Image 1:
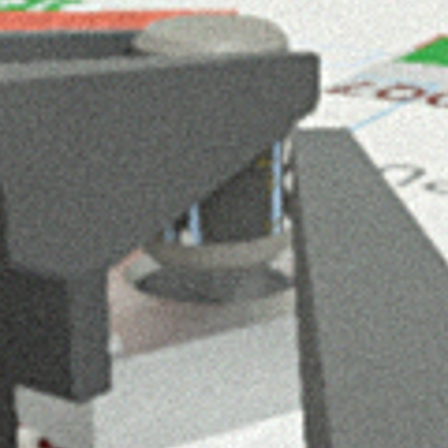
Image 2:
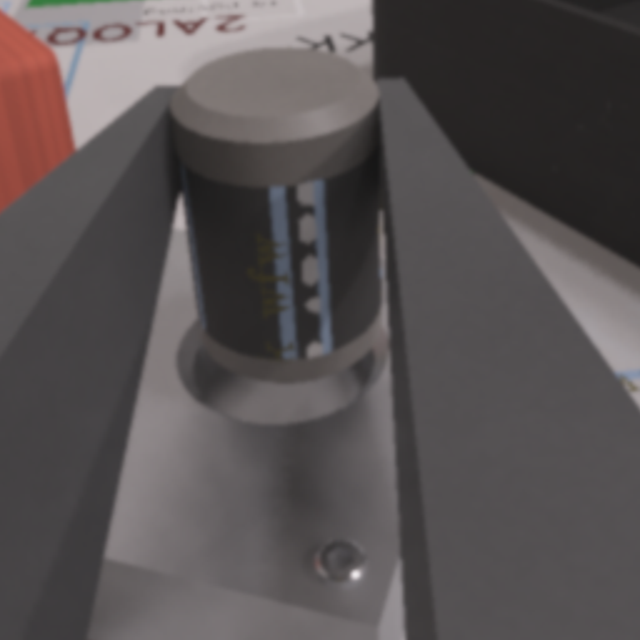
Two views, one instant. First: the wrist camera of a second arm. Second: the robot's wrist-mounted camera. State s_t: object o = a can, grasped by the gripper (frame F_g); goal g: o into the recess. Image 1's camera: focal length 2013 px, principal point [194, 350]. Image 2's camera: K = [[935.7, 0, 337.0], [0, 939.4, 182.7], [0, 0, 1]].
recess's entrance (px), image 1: [213, 272]
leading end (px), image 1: [214, 254]
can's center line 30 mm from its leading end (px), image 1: [211, 69]
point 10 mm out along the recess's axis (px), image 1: [213, 213]
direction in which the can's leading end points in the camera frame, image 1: [0.02, 0.93, 0.36]
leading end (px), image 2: [292, 332]
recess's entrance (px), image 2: [282, 348]
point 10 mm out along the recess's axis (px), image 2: [278, 288]
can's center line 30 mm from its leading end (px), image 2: [277, 131]
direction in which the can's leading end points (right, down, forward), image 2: [0.03, 0.87, 0.49]
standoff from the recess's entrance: 4.0 mm
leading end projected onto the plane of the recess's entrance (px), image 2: [294, 356]
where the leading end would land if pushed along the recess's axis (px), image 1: [215, 277]
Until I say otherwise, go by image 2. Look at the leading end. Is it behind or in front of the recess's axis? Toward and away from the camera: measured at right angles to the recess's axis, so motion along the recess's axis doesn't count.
in front
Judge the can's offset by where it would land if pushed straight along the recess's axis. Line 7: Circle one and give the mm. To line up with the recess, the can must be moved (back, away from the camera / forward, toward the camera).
Back, away from the camera, 1.9 mm
